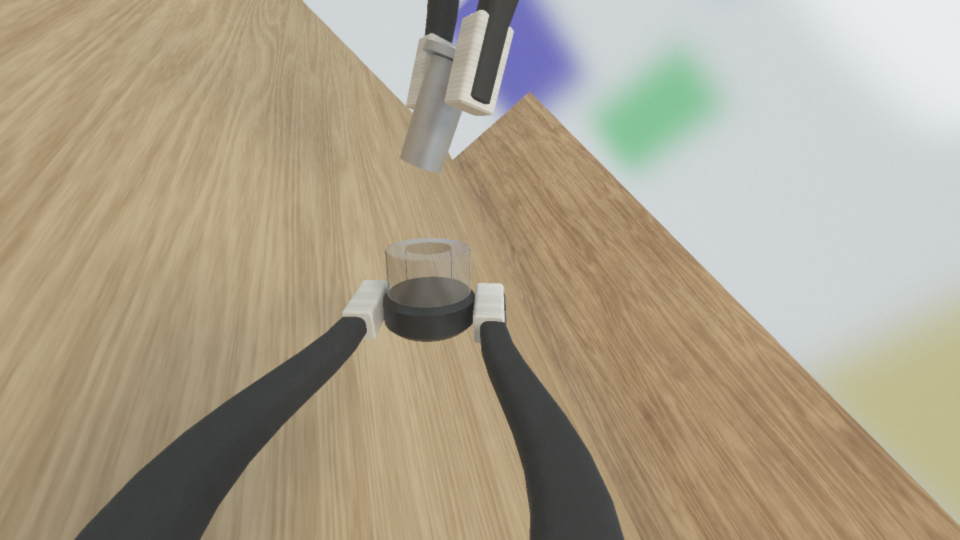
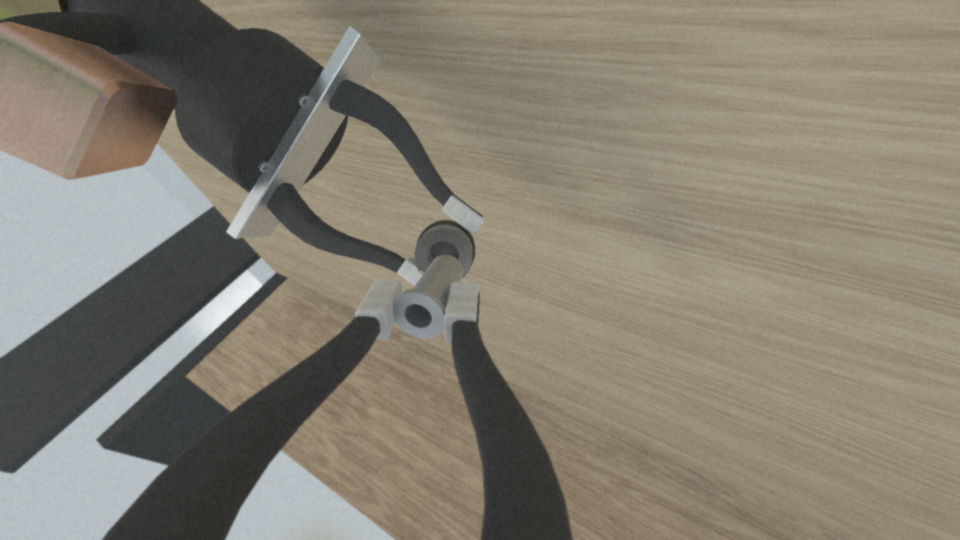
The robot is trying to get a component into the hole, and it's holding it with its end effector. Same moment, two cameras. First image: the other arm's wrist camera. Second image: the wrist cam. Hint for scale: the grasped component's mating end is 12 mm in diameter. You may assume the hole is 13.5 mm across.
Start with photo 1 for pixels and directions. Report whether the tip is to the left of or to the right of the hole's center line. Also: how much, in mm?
Left, 1.4 mm
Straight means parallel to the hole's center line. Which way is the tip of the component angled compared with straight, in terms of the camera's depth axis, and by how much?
Away from the camera, 7°
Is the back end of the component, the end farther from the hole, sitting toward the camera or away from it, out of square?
Toward the camera
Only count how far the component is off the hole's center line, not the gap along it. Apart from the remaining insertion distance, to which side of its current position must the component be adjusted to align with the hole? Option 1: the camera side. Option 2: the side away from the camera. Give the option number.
1
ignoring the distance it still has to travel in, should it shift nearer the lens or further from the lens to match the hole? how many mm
nearer the lens, 2.9 mm
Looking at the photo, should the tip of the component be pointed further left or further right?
It should be pointed further right.
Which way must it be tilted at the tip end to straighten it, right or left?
right
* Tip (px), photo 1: (420, 164)
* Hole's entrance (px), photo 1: (428, 247)
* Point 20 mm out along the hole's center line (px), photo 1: (426, 177)
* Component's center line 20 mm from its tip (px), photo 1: (444, 90)
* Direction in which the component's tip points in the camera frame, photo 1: [-0.37, 0.87, 0.34]
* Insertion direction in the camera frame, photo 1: [-0.02, 0.95, 0.31]
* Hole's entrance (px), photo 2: (443, 257)
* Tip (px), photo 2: (447, 269)
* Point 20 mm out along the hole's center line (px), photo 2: (439, 267)
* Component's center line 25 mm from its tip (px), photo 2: (422, 309)
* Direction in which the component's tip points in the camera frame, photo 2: [0.21, -0.46, 0.86]
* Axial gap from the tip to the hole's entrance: 23.2 mm
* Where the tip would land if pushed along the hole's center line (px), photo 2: (450, 257)
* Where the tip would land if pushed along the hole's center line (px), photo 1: (423, 245)
